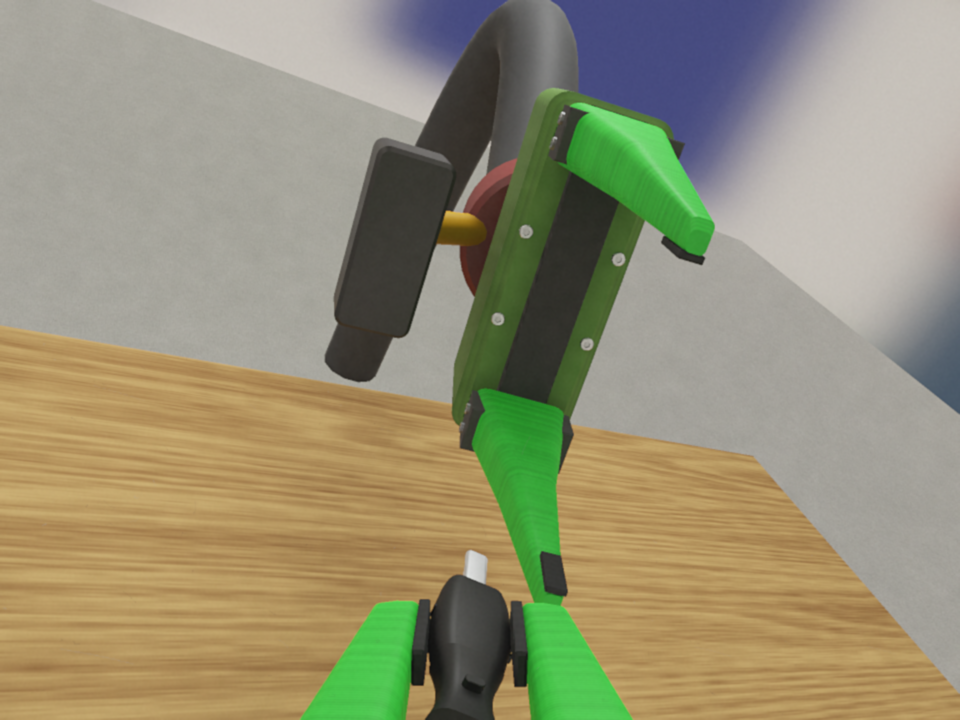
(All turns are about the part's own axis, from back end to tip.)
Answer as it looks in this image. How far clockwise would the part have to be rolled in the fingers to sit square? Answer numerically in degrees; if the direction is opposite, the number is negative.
-23

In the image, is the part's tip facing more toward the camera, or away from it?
Away

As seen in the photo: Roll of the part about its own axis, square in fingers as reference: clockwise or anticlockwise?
Clockwise

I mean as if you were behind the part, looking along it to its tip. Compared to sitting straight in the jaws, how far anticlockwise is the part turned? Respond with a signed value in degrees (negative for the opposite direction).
-23
